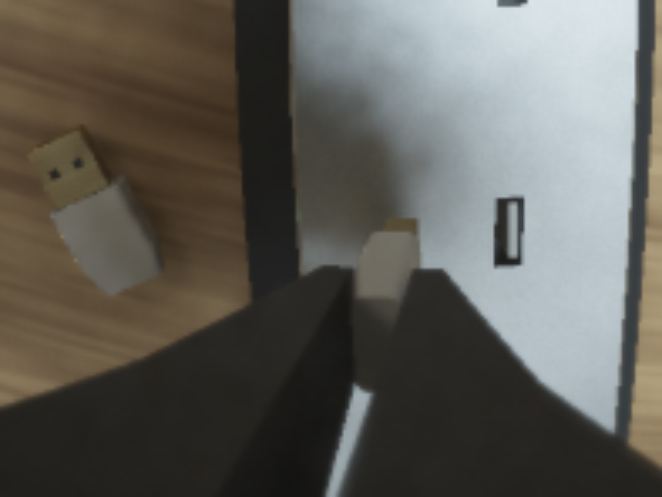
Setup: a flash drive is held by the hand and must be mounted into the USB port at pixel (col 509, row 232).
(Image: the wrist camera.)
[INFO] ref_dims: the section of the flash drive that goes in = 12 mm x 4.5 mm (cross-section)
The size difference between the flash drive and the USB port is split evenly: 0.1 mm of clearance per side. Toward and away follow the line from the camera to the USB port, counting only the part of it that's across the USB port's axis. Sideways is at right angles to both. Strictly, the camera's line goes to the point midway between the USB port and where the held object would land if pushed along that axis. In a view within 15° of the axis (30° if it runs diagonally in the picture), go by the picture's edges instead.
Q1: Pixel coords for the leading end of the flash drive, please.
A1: [404, 254]

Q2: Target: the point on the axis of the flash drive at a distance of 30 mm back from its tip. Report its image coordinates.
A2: [378, 342]

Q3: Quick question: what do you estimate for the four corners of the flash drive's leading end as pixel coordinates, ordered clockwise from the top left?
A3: [387, 216], [418, 217], [420, 291], [390, 291]

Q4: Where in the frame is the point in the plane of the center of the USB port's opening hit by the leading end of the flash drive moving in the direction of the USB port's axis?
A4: [397, 236]

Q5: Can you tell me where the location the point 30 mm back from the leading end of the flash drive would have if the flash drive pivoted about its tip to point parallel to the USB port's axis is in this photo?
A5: [441, 355]

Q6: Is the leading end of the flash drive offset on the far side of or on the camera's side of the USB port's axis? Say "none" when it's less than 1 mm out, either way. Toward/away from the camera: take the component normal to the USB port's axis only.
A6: Camera's side

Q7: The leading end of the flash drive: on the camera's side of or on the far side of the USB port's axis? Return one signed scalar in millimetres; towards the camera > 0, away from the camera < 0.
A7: 8.3

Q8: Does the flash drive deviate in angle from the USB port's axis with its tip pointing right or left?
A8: Right

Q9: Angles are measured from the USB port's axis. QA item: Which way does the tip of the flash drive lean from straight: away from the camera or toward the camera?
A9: The tip leans 9° away from the camera.

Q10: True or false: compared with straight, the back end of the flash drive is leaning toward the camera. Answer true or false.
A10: true

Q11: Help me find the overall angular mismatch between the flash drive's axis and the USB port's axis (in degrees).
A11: 14 deg
